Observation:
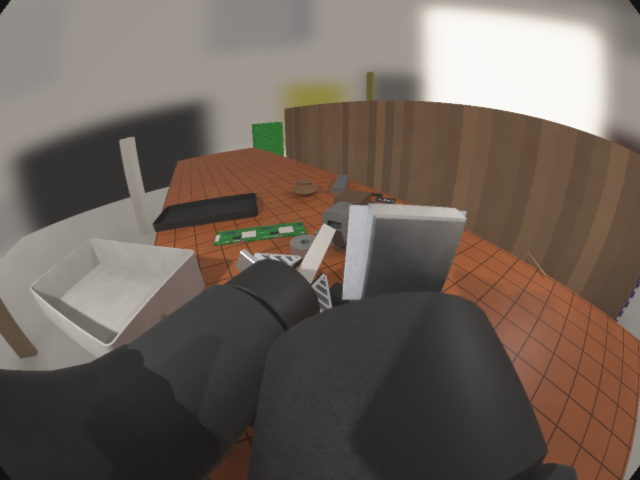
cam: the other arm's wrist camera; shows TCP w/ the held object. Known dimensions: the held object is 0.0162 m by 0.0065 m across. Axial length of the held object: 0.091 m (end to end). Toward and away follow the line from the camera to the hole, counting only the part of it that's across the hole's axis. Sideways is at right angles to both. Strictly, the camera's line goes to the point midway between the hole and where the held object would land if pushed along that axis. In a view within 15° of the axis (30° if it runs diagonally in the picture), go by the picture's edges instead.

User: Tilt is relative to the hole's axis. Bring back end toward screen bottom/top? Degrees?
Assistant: Toward screen top, 12°
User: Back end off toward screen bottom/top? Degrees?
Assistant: Toward screen bottom, 12°
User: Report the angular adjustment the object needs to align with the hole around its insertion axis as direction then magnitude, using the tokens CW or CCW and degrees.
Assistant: CCW 26
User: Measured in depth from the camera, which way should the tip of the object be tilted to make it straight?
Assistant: Toward the camera
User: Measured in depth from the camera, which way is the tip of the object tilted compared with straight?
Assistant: Away from the camera
